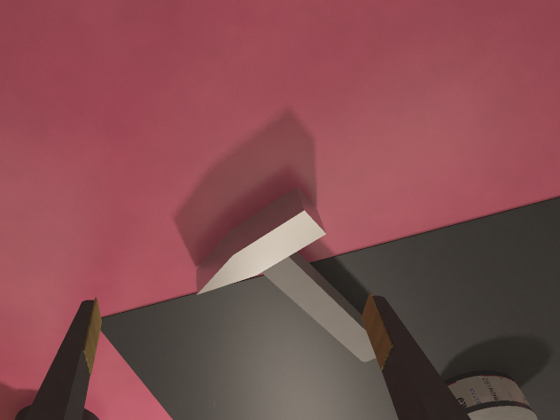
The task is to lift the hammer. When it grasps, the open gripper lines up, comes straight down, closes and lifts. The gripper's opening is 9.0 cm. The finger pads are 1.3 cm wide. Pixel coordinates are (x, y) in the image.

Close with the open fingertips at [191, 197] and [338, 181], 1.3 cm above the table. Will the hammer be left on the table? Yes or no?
Yes
